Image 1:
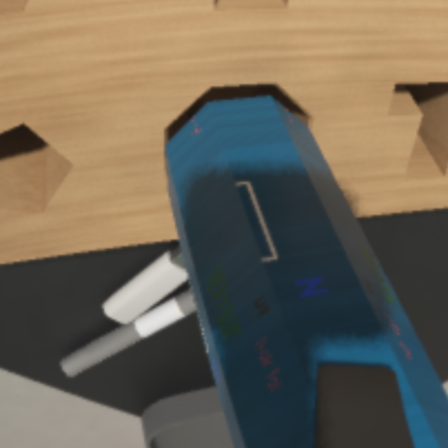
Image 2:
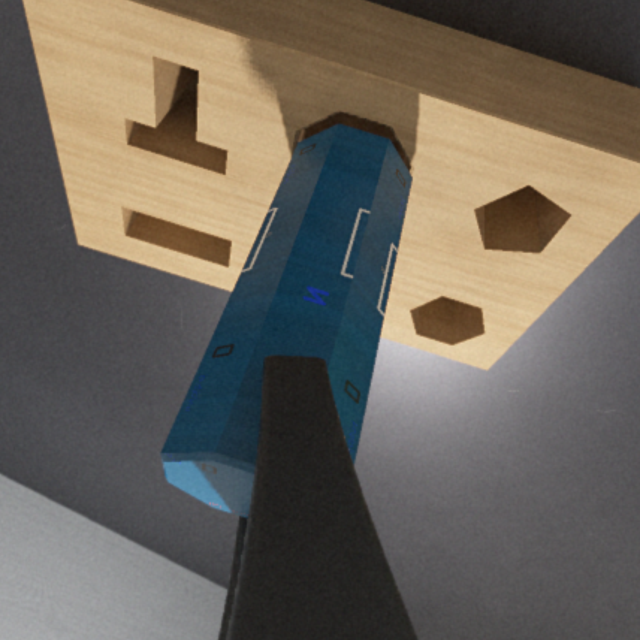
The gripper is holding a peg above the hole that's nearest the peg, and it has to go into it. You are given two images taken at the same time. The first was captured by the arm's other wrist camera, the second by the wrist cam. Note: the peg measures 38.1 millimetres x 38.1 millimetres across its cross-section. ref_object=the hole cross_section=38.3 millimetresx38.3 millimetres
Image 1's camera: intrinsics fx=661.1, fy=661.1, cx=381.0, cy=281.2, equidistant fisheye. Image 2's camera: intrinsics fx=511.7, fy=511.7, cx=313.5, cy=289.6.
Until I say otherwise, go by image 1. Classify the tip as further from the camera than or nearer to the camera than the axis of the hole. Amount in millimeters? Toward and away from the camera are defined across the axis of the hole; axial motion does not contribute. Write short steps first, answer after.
Image 1: tip at (236, 157), hole at (238, 147)
Image 2: tip at (350, 176), hole at (348, 170)
Let g be the gap along the axis, d the offset away from image 1's camera, and s the offset to the right in image 1
s ≈ -1.2 mm
In image 1 it looks 2.4 mm out along the axis: 0.65 g + 0.76 d = 2.4
In image 2 it looks 1.8 mm out along the axis: 0.6 g - 0.77 d + 0.2 s = 1.8
Solving: g = 3.6 mm, d = 0.1 mm
Answer: Further, 0.1 mm

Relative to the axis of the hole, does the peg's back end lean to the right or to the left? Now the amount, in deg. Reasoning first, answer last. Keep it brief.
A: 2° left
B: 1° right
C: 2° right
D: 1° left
Tip at (236, 157)
50 mm back along its center line: (288, 296)
If it were straight, that would be at (282, 304)
The difference has a component of 7.6 px to the right
At about 4.64 px/mm, that's 7.6 / 4.64 = 1.6 mm
Its back end leans asin(1.6 / 50) = 2° that way, so its tip points to the left
Answer: C

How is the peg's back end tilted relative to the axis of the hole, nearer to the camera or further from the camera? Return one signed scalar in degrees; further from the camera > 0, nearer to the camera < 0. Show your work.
If it were straight, the peg would be seen about 41° from end-on
It's seen about 39° from end-on
Its back end leans 41 - 39 = 2° nearer to the camera, so its tip points further from the camera
Answer: -2
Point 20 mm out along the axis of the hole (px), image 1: (254, 197)
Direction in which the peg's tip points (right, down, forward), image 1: [-0.37, -0.72, 0.59]
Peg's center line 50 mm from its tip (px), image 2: (313, 292)
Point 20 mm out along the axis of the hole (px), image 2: (337, 208)
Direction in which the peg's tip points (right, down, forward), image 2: [0.24, -0.77, 0.60]
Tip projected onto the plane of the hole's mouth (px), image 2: (352, 170)
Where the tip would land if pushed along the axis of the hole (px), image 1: (234, 148)
